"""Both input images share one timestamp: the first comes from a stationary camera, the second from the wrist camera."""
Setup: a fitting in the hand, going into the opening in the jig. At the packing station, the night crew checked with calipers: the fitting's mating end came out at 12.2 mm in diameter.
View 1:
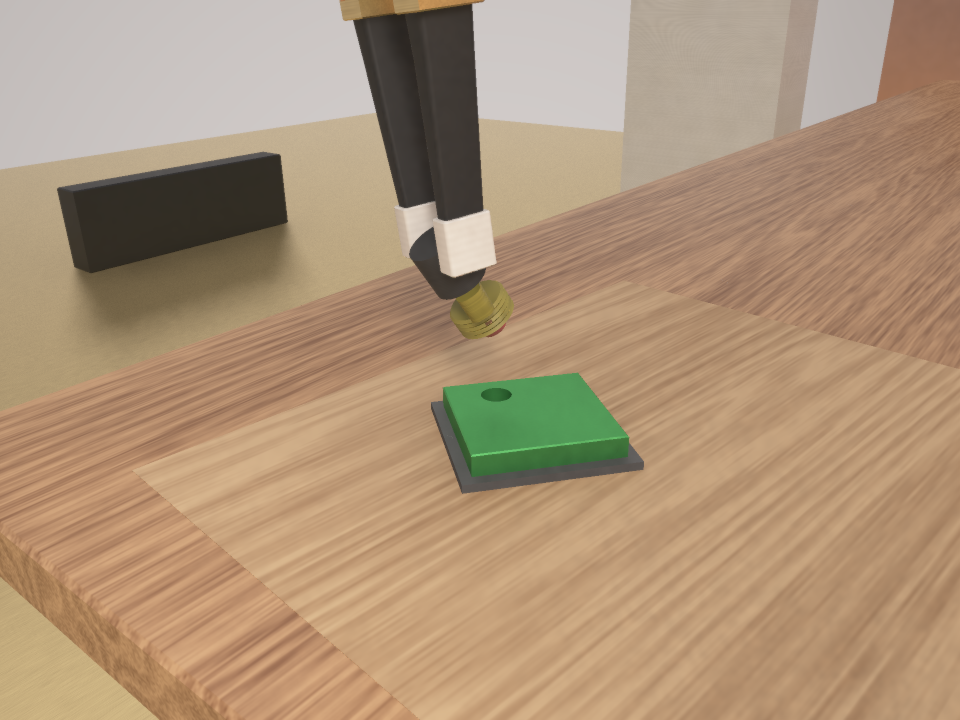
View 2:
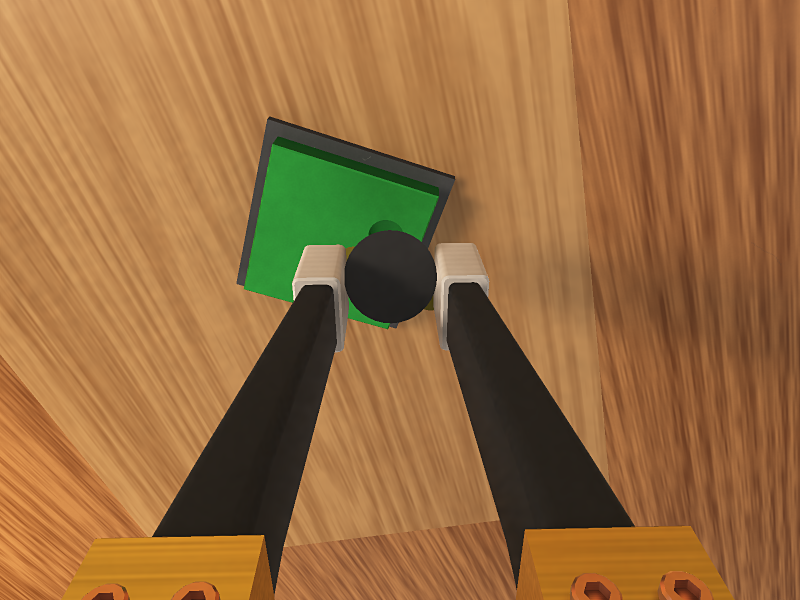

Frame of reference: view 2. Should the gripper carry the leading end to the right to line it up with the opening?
No

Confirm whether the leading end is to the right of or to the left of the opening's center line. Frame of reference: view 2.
Right

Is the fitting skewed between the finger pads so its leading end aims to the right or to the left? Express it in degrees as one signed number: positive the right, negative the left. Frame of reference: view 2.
1.1

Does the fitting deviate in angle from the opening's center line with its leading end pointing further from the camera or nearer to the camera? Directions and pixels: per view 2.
Further

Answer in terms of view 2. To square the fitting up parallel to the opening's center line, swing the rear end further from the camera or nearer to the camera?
Further

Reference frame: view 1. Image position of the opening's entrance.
(496, 394)

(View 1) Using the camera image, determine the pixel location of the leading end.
(494, 327)

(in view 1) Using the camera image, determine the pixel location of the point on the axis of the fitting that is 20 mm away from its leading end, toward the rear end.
(469, 291)

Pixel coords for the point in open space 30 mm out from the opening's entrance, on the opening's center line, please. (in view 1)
(495, 325)

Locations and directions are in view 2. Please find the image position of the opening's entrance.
(386, 236)

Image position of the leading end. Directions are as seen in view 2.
(393, 280)

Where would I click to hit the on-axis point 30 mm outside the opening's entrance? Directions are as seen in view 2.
(380, 280)

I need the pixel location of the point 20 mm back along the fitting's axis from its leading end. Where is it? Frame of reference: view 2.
(392, 279)

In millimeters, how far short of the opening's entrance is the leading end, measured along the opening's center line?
28 mm

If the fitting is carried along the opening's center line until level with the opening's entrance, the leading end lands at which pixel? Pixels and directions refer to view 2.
(396, 240)

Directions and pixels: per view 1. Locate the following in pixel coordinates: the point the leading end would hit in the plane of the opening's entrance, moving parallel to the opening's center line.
(494, 390)
